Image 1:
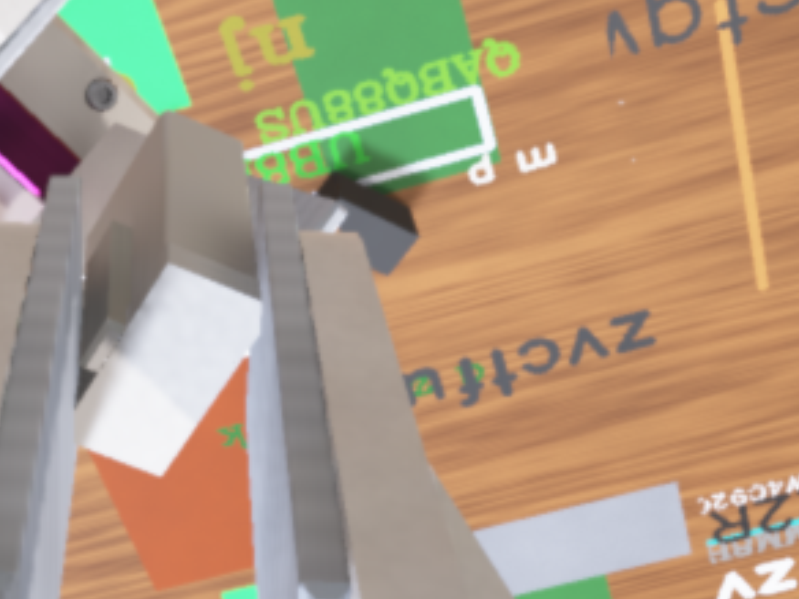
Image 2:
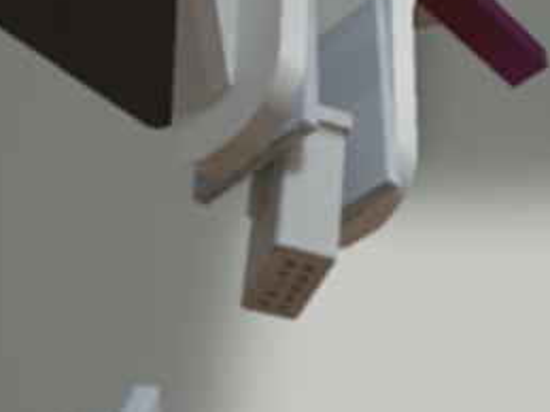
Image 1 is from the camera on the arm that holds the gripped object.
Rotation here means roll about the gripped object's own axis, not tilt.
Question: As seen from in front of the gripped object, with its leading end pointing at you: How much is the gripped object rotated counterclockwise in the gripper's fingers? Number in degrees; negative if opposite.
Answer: 26
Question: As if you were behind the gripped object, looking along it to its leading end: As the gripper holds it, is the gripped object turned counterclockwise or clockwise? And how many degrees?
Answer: 26° clockwise
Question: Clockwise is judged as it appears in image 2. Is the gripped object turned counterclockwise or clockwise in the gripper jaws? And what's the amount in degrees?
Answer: 26° counterclockwise
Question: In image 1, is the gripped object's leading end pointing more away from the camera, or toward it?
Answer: Away
